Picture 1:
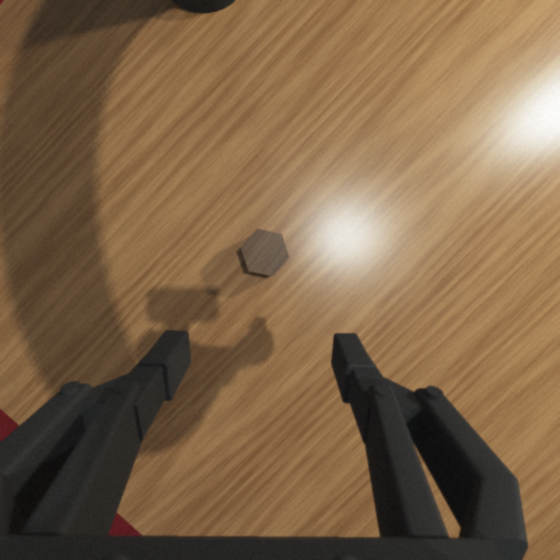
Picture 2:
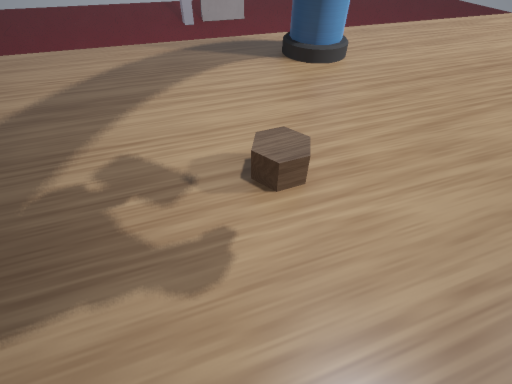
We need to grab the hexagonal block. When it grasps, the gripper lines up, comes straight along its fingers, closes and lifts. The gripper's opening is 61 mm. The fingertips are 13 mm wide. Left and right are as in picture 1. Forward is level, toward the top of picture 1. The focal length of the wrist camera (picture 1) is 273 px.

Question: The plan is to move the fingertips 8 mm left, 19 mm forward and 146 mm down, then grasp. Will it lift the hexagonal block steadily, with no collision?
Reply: No.
